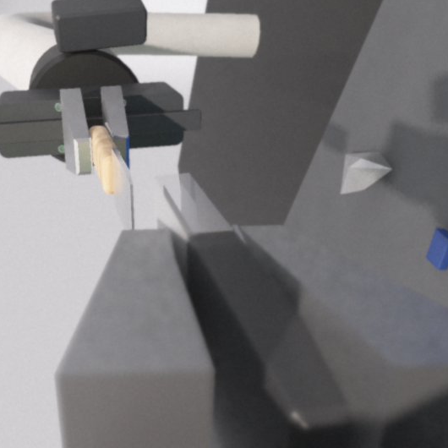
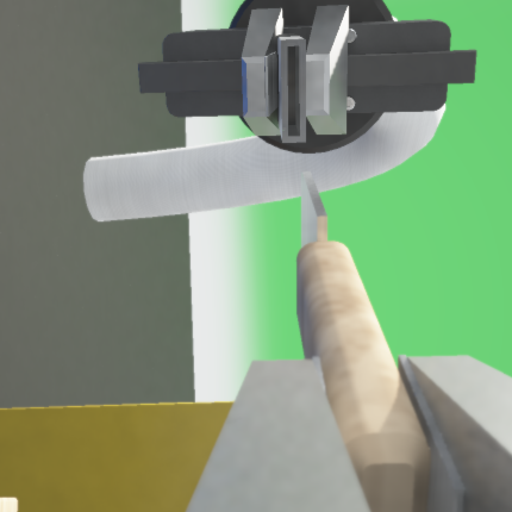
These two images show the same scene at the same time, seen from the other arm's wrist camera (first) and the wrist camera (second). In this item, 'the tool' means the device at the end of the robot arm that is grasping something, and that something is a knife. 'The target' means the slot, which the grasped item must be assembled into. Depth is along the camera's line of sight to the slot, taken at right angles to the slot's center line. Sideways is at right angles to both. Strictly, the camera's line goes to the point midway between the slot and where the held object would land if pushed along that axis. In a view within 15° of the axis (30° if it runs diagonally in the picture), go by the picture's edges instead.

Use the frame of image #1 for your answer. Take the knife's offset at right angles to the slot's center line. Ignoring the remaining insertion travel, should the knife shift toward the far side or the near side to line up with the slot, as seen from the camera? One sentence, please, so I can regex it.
It should shift toward the near side.
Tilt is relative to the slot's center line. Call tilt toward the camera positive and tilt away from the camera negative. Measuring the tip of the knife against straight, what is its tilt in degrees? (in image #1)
+1.8°
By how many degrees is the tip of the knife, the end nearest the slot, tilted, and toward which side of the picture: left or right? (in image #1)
1.8° to the right
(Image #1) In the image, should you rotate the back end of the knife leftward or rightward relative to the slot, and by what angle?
Rightward, 1.8°
